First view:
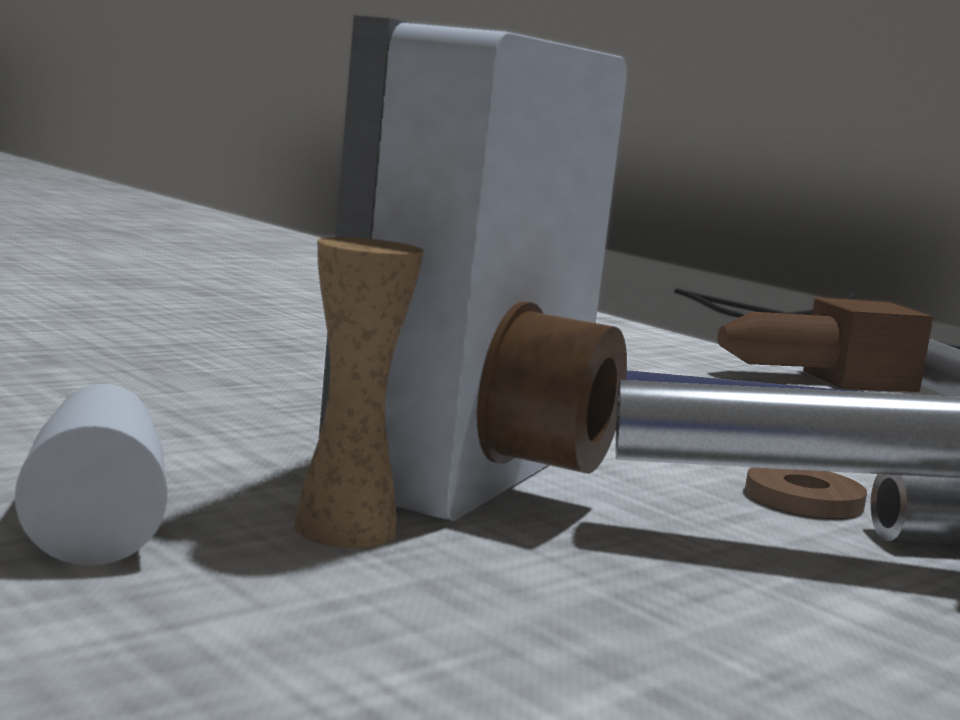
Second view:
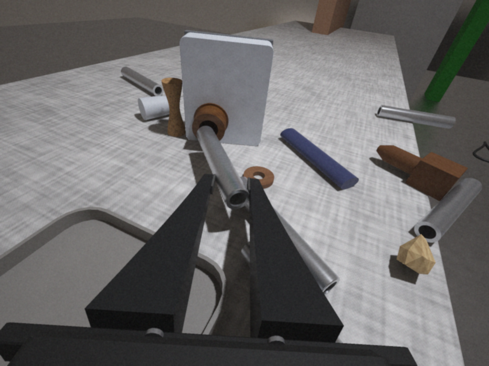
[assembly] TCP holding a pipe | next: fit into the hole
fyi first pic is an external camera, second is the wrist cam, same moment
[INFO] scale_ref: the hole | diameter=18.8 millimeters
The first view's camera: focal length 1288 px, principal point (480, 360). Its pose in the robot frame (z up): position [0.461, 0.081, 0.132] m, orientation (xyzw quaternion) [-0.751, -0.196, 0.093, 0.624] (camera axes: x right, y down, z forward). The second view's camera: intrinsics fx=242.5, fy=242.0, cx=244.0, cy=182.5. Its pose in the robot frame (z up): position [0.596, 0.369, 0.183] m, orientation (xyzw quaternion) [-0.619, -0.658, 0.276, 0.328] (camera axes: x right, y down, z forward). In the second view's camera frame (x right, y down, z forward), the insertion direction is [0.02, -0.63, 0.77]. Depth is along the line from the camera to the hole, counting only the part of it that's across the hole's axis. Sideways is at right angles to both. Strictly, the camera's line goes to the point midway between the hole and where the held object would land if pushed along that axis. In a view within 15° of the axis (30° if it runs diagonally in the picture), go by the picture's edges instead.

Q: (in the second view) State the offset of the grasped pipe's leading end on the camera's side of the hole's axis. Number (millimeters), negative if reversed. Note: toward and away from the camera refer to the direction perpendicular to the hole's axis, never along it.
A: -3.5
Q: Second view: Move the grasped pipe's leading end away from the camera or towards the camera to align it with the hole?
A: Towards
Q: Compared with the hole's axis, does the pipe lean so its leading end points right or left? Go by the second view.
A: Left
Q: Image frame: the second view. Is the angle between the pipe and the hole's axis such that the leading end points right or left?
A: Left
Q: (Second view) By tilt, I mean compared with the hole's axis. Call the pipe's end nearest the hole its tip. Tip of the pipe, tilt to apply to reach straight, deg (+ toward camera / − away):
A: 9°
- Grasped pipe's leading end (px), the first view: (617, 419)
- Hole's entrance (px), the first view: (602, 400)
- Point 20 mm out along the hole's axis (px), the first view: (692, 418)
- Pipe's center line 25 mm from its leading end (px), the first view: (736, 426)
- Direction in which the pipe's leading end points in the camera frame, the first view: [-1.00, -0.05, 0.07]
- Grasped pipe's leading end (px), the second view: (205, 134)
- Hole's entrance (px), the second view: (208, 129)
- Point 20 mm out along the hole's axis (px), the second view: (205, 139)
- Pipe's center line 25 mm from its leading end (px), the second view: (211, 145)
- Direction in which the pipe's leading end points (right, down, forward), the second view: [-0.33, -0.57, 0.76]
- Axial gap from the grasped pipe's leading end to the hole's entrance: 4.8 mm
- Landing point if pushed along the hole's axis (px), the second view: (206, 131)
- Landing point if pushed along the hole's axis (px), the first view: (596, 415)
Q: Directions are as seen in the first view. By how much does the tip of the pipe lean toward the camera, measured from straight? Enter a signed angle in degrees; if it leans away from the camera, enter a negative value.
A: 19°
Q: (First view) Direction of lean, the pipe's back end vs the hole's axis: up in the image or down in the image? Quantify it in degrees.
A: 9° up
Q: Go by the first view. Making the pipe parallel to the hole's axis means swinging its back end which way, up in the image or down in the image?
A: Down
